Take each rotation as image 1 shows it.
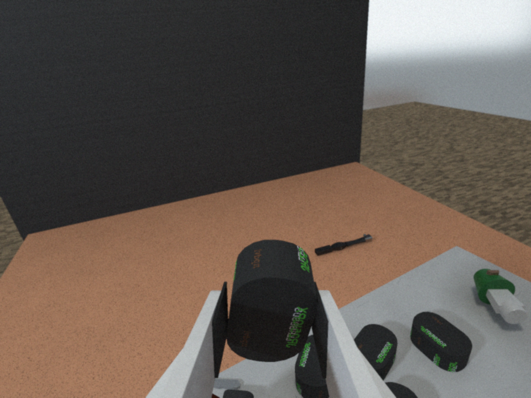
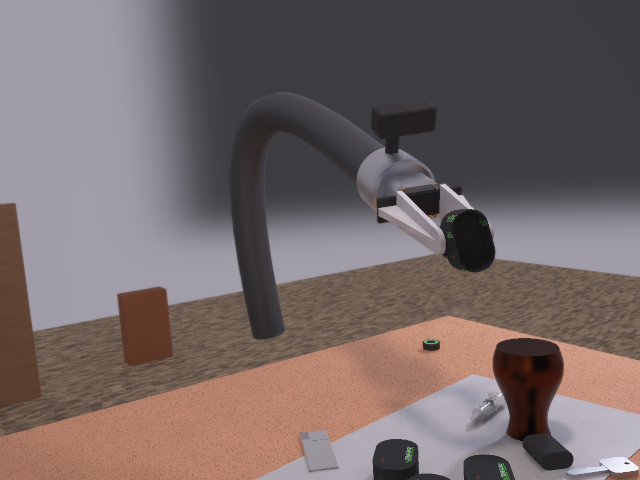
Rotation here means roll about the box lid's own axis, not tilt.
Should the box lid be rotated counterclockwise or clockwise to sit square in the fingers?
Counterclockwise
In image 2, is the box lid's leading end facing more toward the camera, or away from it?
Toward
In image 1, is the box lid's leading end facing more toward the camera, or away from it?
Away
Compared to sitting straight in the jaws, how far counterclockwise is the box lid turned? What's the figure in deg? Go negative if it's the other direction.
-9
